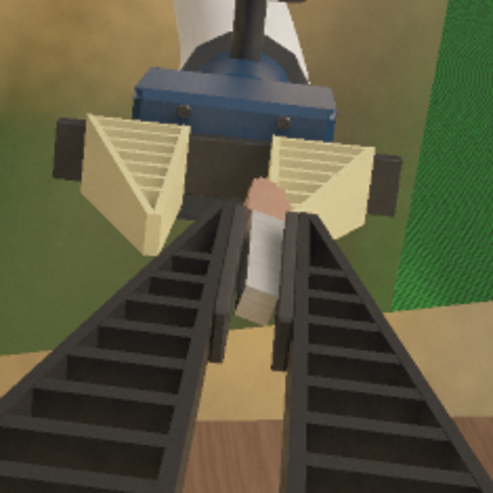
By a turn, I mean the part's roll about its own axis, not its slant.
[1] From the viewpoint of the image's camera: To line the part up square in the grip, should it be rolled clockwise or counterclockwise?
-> Counterclockwise
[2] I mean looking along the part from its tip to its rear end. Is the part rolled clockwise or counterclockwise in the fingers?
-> Counterclockwise
